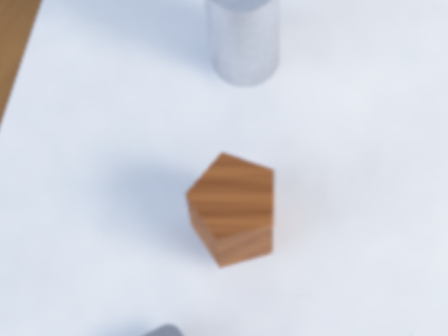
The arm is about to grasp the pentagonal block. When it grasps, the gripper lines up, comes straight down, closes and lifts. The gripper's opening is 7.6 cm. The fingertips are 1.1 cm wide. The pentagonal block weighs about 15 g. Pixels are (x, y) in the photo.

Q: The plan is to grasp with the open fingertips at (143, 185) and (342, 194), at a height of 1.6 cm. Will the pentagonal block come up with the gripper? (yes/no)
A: yes
